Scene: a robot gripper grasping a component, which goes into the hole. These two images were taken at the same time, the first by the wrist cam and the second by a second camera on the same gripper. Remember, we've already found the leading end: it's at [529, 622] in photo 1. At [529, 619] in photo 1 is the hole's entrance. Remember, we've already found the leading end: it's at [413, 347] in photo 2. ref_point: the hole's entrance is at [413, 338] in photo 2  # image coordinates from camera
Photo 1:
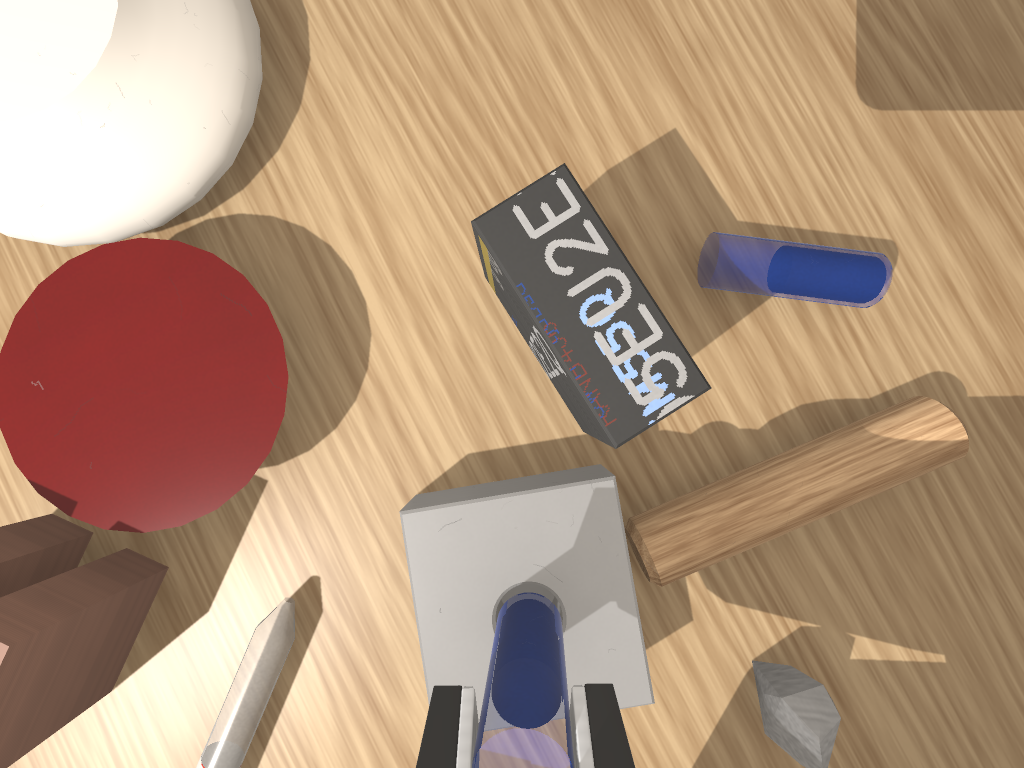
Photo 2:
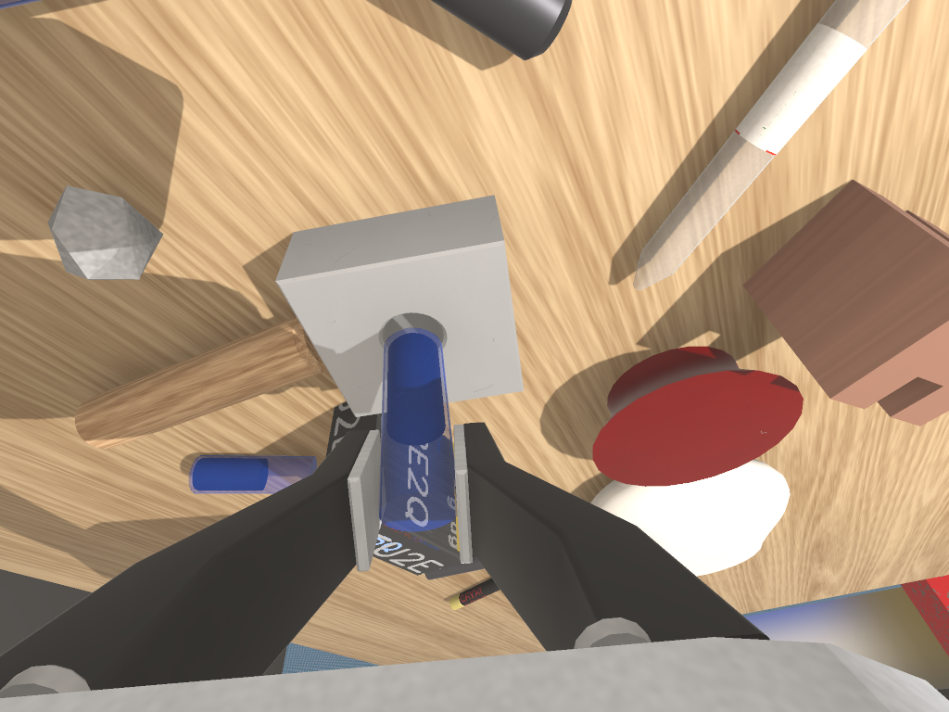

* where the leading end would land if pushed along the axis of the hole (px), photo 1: [529, 617]
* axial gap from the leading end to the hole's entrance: 3 mm
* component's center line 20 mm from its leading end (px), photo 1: [527, 676]
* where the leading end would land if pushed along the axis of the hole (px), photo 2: [413, 339]
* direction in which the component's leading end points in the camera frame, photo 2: [-0.12, -0.68, 0.73]
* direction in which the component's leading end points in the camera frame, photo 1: [0.06, 0.01, 1.00]
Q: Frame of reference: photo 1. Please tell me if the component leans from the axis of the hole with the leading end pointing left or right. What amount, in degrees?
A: 3° right
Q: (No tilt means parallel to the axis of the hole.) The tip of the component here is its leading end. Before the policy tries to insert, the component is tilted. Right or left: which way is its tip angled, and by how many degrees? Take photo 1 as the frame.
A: Right, 3 degrees
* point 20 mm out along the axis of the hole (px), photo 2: [411, 401]
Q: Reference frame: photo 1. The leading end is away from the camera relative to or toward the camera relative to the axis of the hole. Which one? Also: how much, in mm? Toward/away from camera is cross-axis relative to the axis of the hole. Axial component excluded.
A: 1 mm toward
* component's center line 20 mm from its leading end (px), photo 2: [415, 410]
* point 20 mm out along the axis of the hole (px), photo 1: [532, 667]
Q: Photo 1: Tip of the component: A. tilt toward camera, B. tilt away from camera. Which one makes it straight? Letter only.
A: B
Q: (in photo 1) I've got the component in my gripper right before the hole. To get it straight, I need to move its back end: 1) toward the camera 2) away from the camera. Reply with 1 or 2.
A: 1
